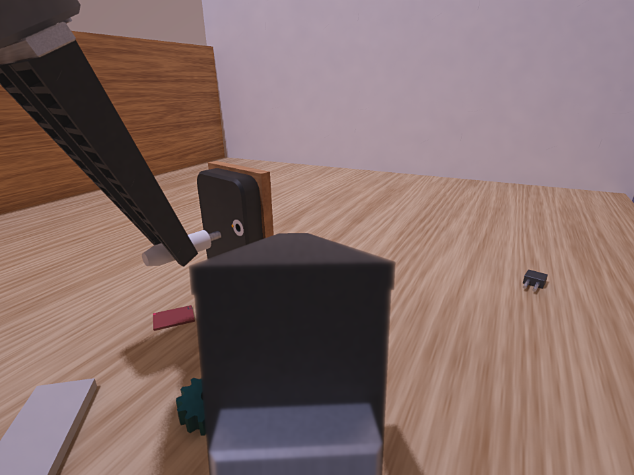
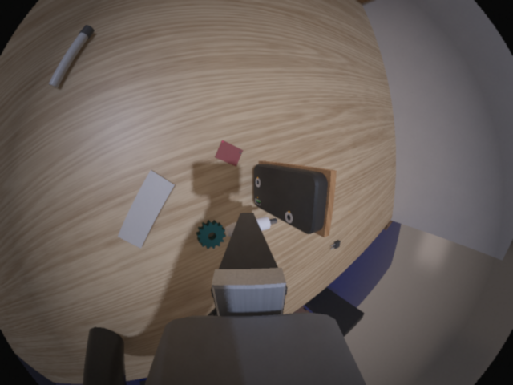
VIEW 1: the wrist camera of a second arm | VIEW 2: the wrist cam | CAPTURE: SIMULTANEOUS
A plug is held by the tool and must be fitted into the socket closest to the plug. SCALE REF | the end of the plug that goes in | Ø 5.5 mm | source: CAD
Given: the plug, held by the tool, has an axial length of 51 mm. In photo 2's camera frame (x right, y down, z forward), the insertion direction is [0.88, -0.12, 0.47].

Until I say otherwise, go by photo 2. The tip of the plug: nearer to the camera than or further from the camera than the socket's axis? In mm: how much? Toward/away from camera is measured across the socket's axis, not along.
Further, 0.3 mm
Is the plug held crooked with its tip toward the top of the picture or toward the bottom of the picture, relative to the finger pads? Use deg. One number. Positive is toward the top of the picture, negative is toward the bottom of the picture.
0
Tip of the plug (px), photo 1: (219, 234)
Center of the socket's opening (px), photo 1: (238, 227)
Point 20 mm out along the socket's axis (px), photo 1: (213, 236)
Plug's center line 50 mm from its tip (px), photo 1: (147, 259)
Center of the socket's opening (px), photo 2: (288, 217)
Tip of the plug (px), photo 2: (276, 220)
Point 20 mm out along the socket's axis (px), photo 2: (272, 221)
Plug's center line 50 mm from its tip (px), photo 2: (228, 231)
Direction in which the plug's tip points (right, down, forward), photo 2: [0.87, -0.12, 0.47]
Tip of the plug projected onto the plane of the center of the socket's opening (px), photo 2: (288, 217)
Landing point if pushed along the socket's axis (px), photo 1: (238, 228)
